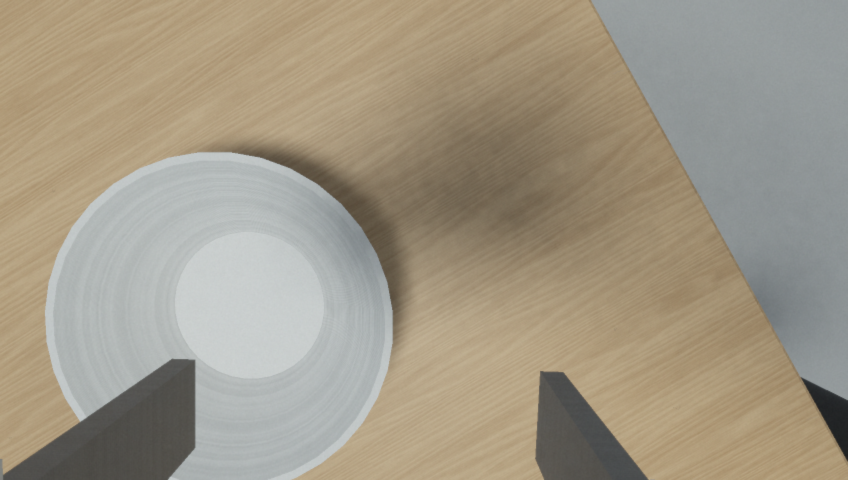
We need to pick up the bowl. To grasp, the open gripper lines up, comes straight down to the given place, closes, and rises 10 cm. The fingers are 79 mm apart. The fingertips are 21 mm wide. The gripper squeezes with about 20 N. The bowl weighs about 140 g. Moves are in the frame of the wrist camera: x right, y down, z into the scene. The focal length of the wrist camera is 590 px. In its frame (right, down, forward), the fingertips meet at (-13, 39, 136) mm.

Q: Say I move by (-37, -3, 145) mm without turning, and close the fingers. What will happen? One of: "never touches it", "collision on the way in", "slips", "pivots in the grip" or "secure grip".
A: pivots in the grip

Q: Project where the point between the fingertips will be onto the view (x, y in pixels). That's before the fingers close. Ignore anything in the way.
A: (318, 315)

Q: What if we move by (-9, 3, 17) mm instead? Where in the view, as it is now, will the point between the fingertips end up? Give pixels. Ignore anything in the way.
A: (336, 403)
